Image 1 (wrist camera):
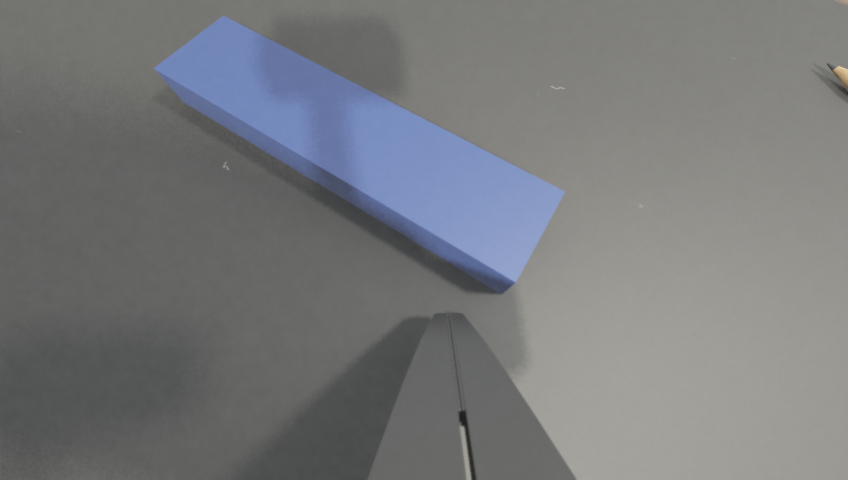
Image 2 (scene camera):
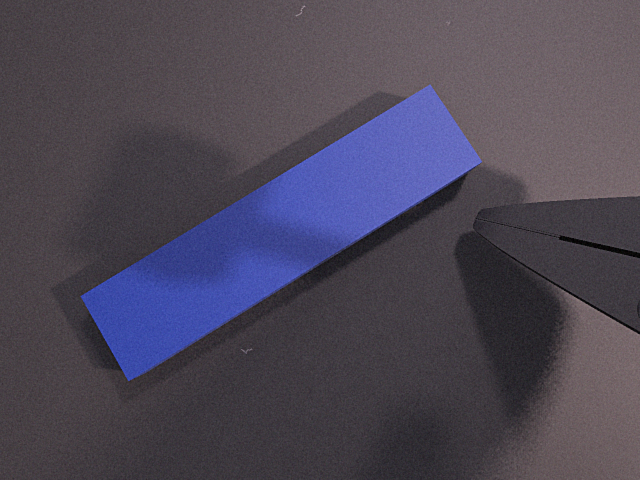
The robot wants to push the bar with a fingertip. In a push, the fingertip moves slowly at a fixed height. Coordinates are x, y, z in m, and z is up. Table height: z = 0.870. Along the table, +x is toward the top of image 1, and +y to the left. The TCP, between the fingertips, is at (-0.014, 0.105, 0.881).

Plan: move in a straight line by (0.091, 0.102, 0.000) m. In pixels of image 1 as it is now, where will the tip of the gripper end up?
(214, 110)

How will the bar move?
It slides along with almost no turn.

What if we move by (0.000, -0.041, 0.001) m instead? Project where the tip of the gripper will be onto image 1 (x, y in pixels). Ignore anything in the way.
(565, 318)
